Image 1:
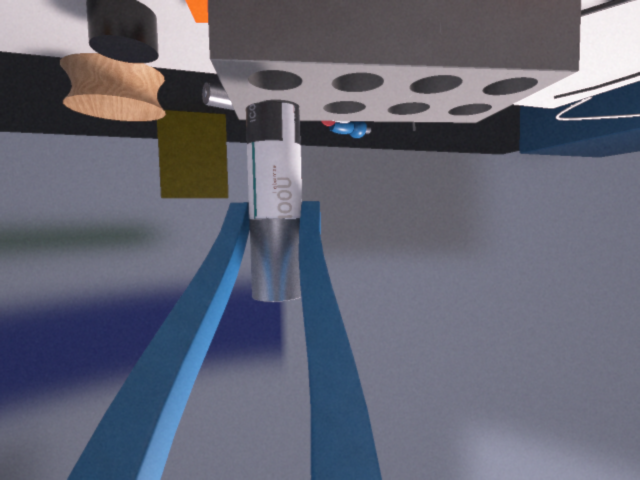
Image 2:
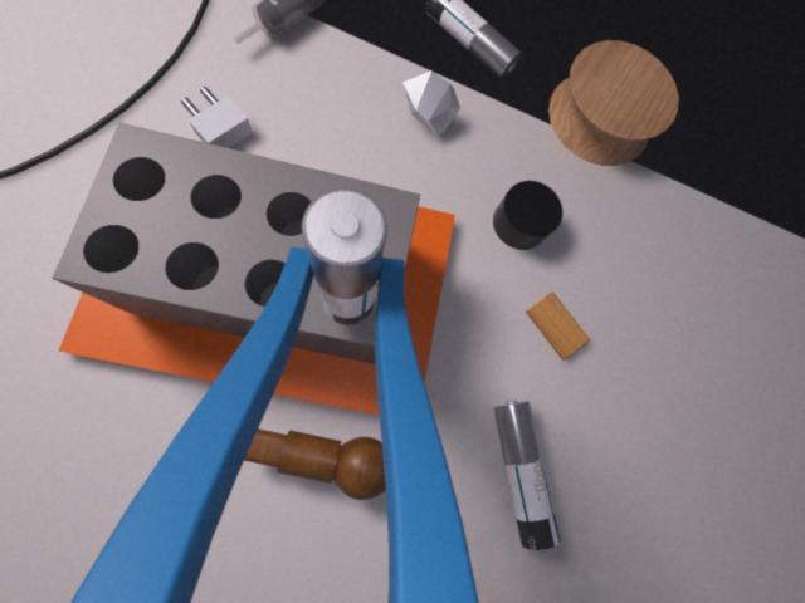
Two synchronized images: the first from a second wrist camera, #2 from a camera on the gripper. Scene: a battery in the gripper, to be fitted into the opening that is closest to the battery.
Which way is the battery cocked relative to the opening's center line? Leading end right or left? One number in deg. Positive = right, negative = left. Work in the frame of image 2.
0.0
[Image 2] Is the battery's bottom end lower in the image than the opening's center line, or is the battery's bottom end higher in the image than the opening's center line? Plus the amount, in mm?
Lower, 2.7 mm
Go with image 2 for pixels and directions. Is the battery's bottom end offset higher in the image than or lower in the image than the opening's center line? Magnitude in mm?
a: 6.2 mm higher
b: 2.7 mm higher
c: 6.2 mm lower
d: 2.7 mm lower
d
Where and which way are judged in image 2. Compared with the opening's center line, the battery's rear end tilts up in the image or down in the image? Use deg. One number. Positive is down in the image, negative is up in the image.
0.0
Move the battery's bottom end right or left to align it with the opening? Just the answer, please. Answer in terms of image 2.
Left
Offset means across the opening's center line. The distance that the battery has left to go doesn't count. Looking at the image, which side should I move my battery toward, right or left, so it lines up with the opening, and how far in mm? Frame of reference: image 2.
Left, 0.6 mm
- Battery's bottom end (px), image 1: (272, 109)
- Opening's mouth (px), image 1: (275, 81)
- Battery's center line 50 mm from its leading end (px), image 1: (277, 254)
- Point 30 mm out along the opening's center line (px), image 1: (278, 167)
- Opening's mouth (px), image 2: (347, 299)
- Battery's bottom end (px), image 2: (348, 300)
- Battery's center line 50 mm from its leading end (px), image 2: (346, 250)
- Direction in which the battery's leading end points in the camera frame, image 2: [-0.13, 0.24, 0.96]
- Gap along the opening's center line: 10.4 mm
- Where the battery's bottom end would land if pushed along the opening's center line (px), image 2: (348, 306)
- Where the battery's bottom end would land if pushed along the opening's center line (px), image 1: (272, 78)
